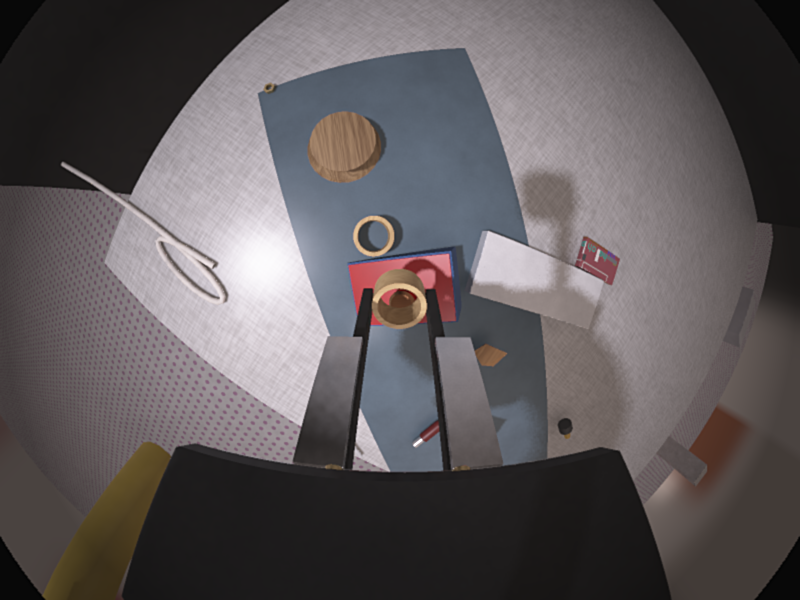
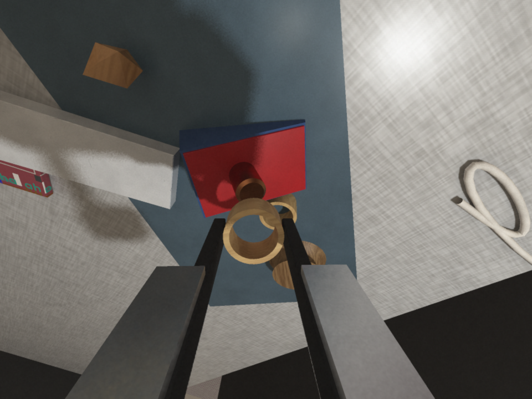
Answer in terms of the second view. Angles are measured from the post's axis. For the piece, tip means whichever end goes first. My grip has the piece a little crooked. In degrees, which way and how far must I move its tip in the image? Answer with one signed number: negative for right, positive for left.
8.4°
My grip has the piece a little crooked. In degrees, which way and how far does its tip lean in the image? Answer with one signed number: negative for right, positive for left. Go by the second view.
-8.4°
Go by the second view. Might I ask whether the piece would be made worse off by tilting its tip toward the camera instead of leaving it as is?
No
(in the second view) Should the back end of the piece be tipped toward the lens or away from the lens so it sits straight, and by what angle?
Away from the lens, 20.3°
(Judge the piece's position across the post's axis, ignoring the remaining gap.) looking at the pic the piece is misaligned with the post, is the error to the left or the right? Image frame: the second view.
to the left
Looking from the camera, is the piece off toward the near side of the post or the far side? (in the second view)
Far side
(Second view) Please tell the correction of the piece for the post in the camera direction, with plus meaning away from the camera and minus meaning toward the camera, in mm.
-11.8 mm
